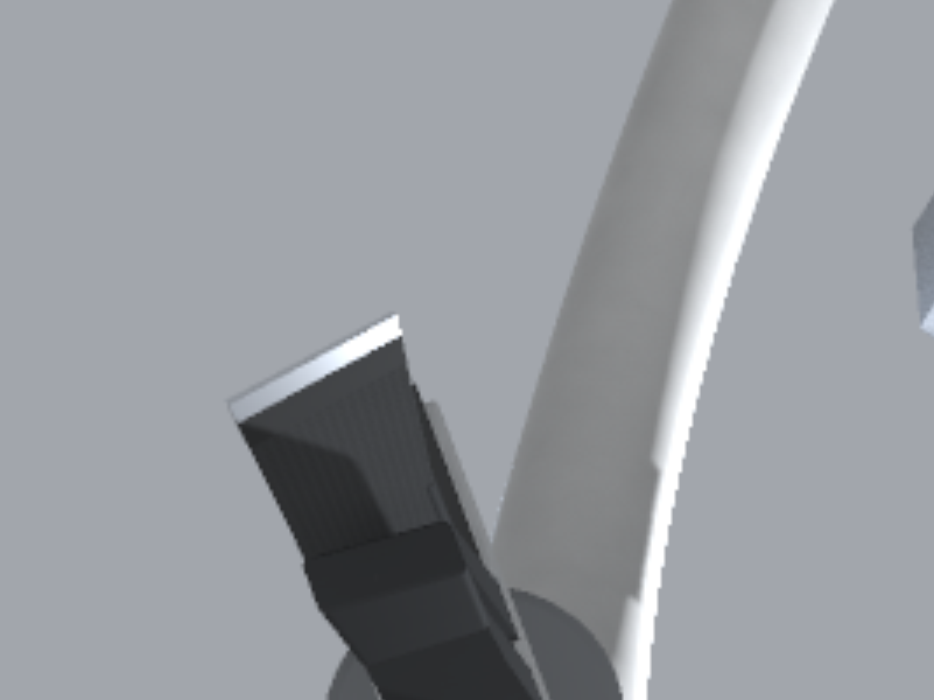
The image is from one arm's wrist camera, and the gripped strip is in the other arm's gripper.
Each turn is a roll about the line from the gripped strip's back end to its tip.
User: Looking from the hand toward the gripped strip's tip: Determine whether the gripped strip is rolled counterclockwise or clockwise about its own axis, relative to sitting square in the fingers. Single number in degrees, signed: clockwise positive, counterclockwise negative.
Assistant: 19
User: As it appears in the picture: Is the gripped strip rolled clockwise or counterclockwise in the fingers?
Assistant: counterclockwise
